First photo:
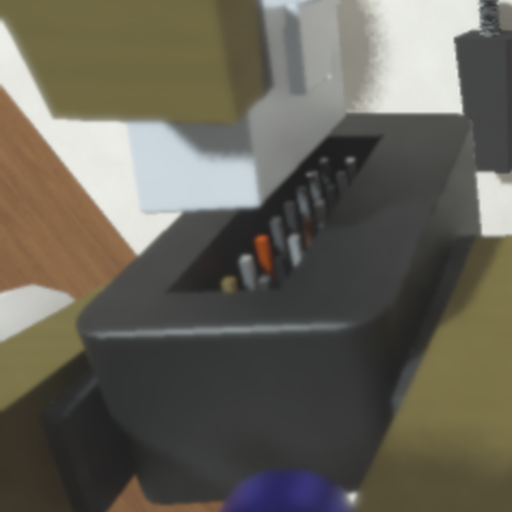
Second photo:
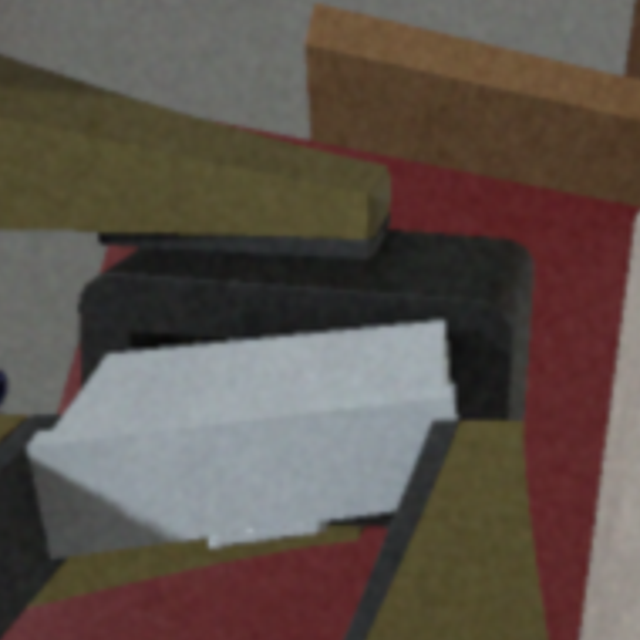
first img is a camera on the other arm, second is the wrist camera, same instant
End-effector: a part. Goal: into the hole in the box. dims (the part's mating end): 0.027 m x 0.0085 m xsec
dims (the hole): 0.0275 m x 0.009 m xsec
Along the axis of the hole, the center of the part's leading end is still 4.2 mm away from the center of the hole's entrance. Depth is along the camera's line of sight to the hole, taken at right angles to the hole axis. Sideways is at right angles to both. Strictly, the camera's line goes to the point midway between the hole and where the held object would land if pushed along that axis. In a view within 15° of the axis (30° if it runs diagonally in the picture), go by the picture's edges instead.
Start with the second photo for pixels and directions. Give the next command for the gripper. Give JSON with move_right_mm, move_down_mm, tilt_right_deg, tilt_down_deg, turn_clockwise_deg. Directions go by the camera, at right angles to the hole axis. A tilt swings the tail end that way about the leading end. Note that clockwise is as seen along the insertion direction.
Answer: {"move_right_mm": -1.6, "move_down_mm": 2.6, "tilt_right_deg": -10, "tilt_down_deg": -1, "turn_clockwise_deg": 7}

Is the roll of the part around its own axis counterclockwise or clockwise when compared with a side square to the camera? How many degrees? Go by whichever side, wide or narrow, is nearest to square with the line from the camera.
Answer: 22° counterclockwise

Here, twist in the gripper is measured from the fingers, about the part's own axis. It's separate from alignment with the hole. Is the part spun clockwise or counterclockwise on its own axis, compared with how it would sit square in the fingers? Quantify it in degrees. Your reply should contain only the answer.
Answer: 3° counterclockwise

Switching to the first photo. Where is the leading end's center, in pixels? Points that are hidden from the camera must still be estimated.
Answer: [264, 156]

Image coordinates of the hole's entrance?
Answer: [295, 198]

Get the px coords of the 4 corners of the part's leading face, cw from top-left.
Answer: [141, 215], [268, 120], [345, 117], [259, 208]

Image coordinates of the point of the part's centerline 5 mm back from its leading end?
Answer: [259, 108]

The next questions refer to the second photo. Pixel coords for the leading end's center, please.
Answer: [288, 380]

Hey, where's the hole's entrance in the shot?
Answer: [288, 387]

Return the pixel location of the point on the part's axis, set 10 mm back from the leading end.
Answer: [270, 437]

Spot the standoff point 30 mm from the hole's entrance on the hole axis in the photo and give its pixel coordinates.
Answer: [133, 593]

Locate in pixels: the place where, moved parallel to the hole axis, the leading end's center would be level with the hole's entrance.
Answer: [303, 360]

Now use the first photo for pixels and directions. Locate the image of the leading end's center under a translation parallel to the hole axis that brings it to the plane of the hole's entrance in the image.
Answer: [272, 192]

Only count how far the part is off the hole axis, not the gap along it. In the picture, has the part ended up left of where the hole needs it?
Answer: Yes

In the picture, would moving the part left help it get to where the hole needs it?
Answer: No

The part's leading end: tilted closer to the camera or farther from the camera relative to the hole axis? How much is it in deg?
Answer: 9° closer

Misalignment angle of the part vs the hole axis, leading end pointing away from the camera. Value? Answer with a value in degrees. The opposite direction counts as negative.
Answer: -9
